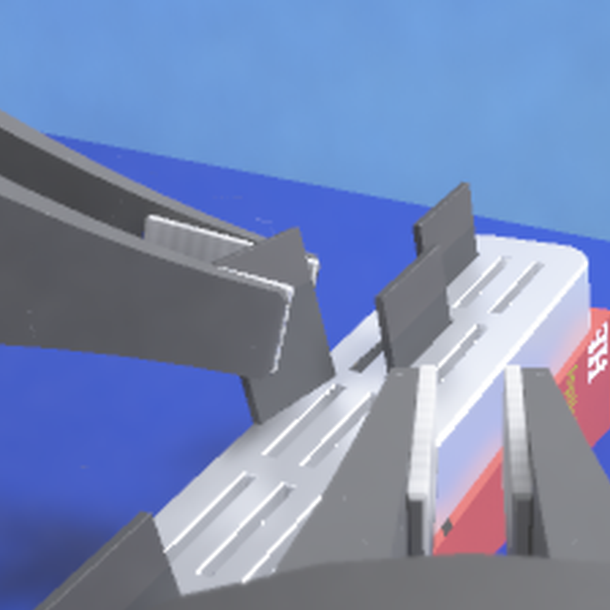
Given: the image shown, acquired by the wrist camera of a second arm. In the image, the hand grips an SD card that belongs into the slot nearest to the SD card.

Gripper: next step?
Swing the SD card's rear end 14° toward the camera, pivoting on its leading end. Shift the SD card 0.001 m right and 0.002 m toward the camera. Then slide it straight in.

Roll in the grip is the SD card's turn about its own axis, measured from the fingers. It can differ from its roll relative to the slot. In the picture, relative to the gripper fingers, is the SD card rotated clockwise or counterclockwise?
It's rotated clockwise.

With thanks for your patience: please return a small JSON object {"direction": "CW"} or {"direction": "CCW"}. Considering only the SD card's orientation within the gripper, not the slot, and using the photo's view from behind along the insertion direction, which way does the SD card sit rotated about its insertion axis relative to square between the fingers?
{"direction": "CW"}
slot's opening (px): (306, 419)
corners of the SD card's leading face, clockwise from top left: (253, 424), (328, 376), (336, 376), (261, 424)
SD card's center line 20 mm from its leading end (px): (271, 304)
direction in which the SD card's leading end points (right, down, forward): [0.19, 0.92, 0.35]
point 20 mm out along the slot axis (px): (285, 334)
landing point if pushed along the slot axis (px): (300, 414)
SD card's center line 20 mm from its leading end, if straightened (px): (275, 313)
